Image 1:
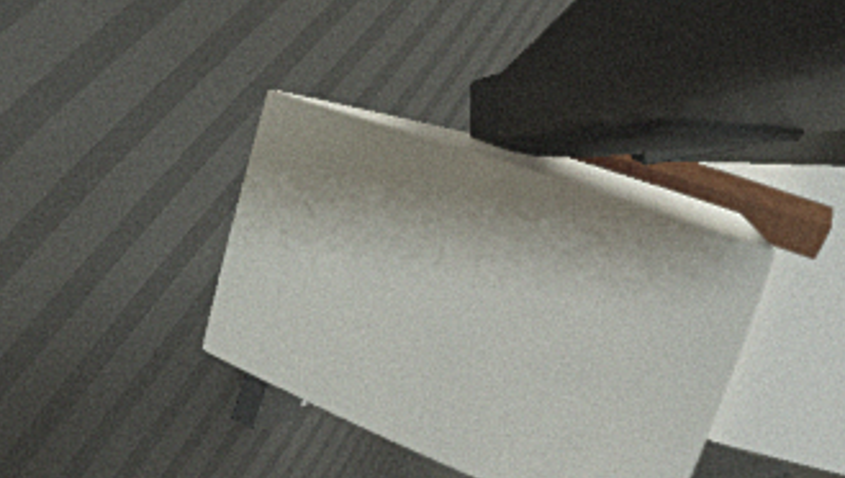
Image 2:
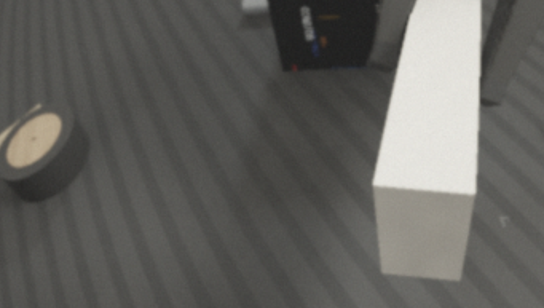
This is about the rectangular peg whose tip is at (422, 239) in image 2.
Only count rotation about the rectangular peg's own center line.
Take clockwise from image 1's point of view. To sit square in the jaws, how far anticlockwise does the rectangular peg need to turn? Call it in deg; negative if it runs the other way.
18
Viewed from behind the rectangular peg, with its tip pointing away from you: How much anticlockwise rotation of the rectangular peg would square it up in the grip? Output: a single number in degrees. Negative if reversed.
18
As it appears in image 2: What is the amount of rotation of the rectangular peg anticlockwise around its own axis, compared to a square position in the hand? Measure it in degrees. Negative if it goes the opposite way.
18
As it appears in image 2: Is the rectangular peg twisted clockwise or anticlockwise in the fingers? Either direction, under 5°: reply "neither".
anticlockwise
